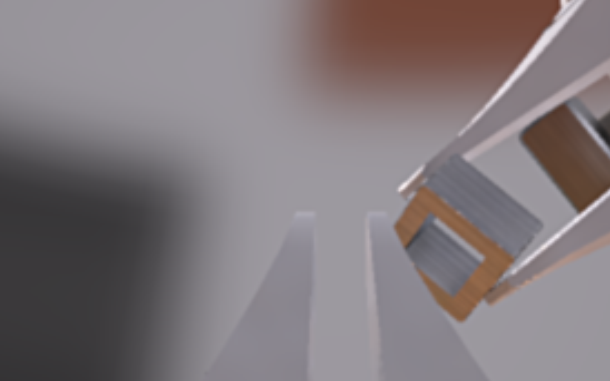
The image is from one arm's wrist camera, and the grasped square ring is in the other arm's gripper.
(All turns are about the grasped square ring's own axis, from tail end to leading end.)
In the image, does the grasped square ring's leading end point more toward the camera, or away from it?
toward
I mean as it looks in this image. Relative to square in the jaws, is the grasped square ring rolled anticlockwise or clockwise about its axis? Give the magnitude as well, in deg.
anticlockwise, 10°
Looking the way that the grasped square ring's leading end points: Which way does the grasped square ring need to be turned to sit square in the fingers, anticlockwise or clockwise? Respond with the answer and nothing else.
anticlockwise
